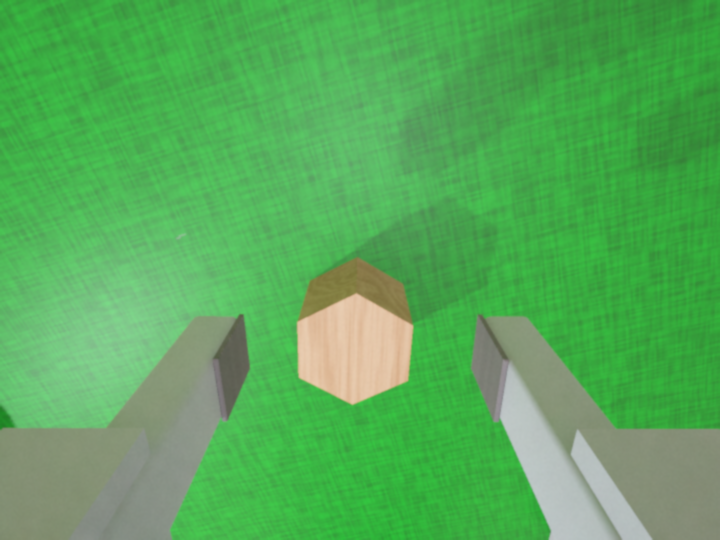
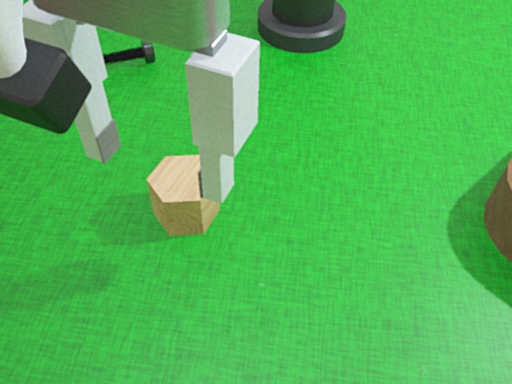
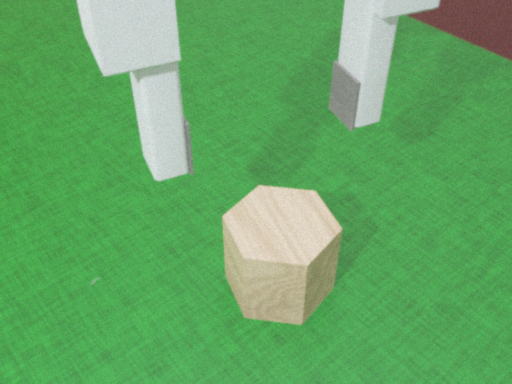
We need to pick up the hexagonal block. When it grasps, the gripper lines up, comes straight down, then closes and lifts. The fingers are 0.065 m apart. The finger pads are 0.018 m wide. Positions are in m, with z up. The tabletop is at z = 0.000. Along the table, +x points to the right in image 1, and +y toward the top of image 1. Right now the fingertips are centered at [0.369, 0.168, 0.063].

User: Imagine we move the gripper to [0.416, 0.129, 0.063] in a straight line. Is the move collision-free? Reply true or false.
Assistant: true
